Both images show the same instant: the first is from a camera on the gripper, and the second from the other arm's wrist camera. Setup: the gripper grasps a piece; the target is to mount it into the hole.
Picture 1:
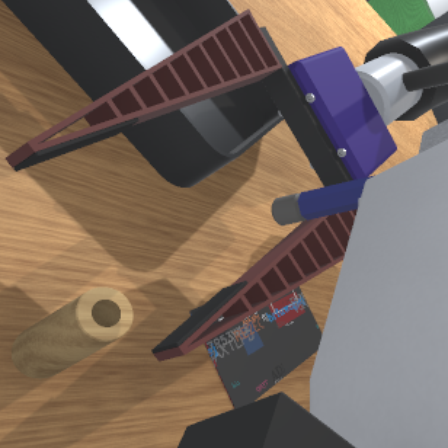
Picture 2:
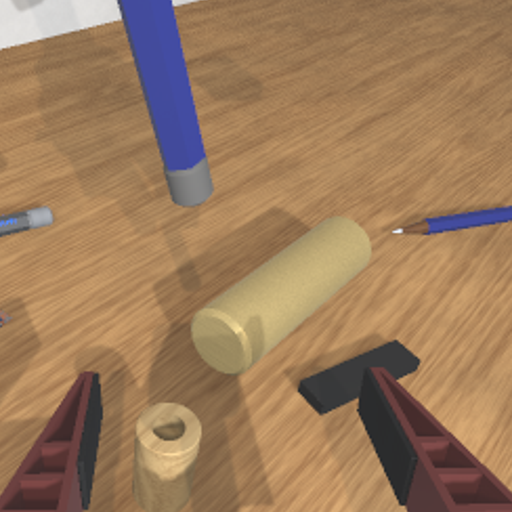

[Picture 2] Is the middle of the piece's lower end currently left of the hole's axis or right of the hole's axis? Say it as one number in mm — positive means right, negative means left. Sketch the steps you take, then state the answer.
Leading end at (193, 196), hole at (168, 426)
Gap along the axis ≈ 75.2 mm
Pushed straight in, it lands at (167, 427)
Its miss has a component of 0.9 px left
Scale that way ≈ 3.46 px/mm
Offset = 0.9 / 3.46 = 0.3 mm
Final answer: -0.3

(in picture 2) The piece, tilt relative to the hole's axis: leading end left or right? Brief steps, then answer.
Leading end at (193, 196)
30 mm back along its center line: (155, 46)
If it were straight, that would be at (211, 36)
The difference has a component of 53.9 px left
At about 6.06 px/mm, that's 53.9 / 6.06 = 8.9 mm
Its back end leans asin(8.9 / 30) = 17° that way, so its leading end points right
Final answer: Right

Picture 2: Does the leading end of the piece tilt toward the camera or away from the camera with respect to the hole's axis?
Away
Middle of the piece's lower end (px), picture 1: (276, 212)
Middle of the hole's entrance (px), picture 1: (106, 313)
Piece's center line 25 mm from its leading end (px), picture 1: (355, 194)
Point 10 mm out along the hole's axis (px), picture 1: (126, 301)
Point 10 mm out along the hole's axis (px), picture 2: (171, 404)
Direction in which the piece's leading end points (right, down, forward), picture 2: [0.24, 0.65, 0.72]
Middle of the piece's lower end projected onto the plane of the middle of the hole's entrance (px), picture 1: (107, 313)
